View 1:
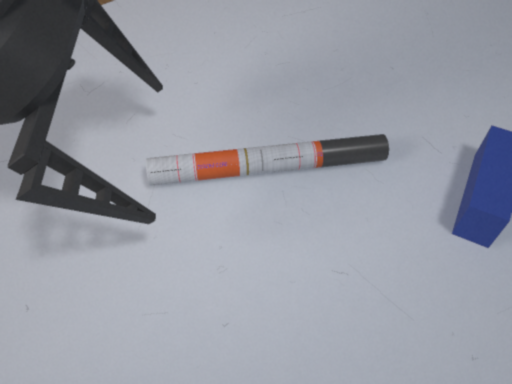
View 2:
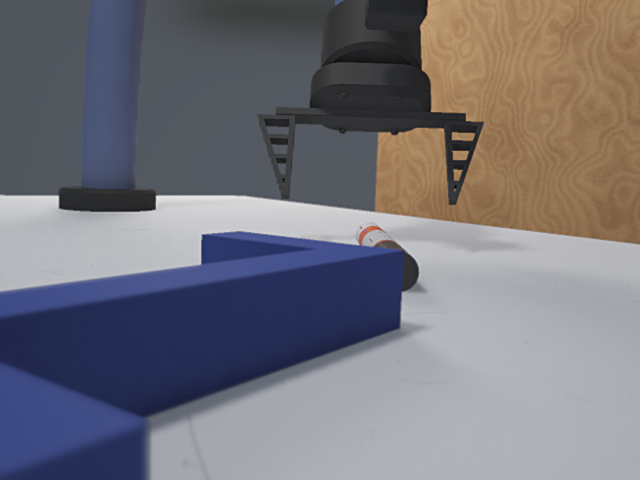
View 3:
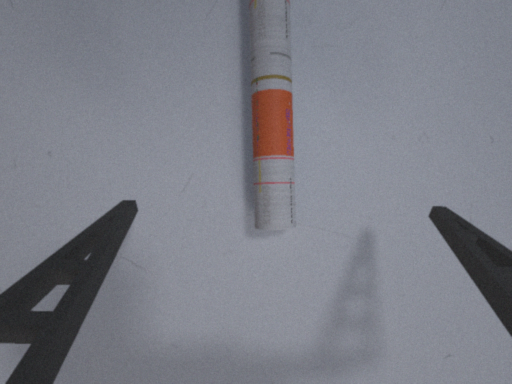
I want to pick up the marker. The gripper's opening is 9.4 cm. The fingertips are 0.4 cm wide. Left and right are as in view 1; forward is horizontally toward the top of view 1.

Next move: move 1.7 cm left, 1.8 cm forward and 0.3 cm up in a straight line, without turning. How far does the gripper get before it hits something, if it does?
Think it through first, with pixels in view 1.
Path of the gripper's tip: (157, 145) to (129, 118)
Height above the table: 2.9 cm to 3.3 cm
Nothing is in the way.
Answer: All the way
